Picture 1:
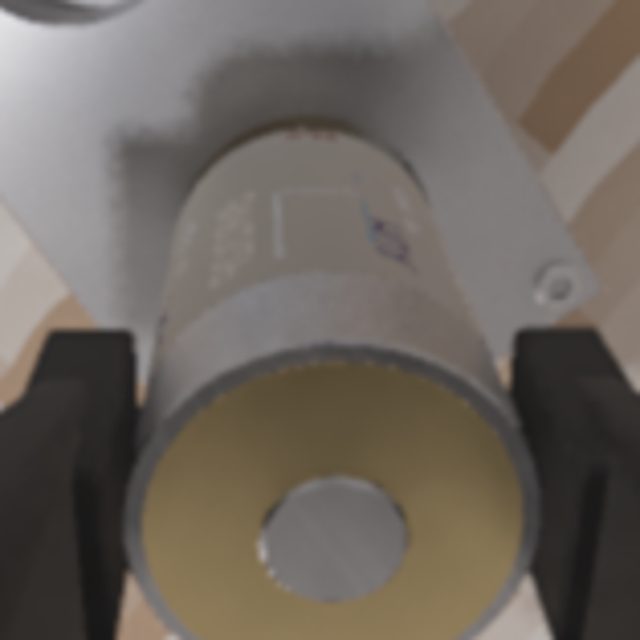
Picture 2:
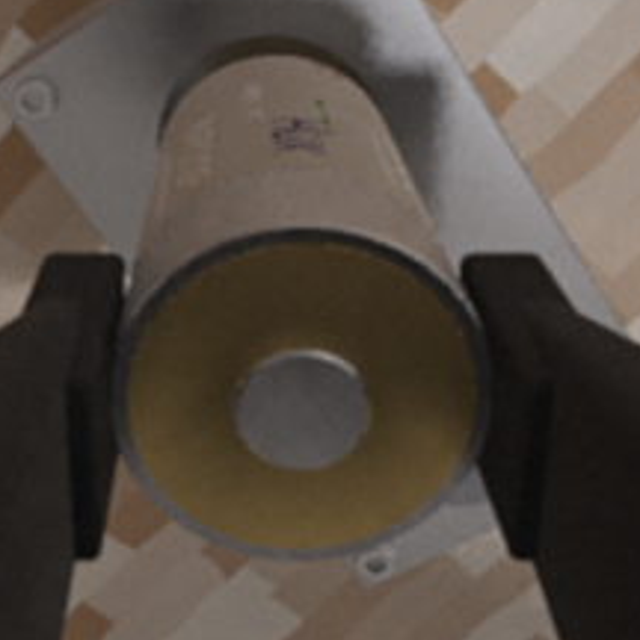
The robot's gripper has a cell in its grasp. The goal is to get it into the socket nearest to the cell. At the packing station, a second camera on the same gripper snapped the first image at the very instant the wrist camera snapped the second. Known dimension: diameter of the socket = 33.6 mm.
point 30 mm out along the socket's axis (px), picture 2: [263, 223]
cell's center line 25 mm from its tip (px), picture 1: [314, 343]
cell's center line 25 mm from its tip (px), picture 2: [283, 239]
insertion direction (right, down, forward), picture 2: [0.06, -0.31, 0.95]
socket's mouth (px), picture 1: [306, 240]
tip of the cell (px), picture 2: [275, 169]
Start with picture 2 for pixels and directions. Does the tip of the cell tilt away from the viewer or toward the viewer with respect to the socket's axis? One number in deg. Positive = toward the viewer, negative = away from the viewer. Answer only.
-0.5
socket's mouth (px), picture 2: [270, 146]
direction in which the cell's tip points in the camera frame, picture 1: [0.00, -0.31, 0.95]
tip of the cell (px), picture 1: [306, 259]
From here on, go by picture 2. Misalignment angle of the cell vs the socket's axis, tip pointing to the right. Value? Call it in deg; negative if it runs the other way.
-3.5
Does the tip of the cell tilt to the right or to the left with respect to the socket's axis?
left
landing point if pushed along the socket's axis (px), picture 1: [299, 236]
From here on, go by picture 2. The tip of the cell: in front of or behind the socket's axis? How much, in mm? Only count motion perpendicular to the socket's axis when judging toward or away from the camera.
behind, 0.5 mm
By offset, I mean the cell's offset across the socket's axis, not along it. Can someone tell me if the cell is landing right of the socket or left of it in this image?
It's landing right of it.
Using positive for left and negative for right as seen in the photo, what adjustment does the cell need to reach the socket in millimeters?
+0.9 mm
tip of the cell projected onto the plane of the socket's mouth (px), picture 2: [276, 150]
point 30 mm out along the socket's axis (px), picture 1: [334, 334]
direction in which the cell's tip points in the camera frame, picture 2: [0.00, -0.31, 0.95]
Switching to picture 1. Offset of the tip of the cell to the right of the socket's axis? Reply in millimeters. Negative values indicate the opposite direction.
-0.7
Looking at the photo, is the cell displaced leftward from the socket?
Yes
